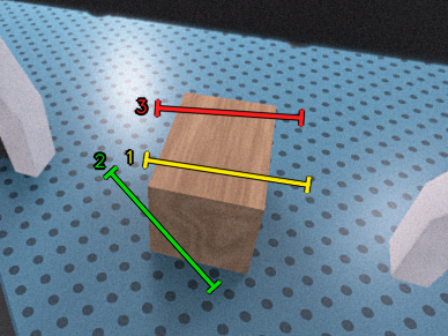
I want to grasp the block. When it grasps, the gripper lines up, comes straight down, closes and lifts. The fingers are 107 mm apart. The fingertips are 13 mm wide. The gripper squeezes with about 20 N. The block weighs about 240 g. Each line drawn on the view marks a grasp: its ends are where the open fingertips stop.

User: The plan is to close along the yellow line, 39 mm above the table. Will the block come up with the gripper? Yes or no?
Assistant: Yes
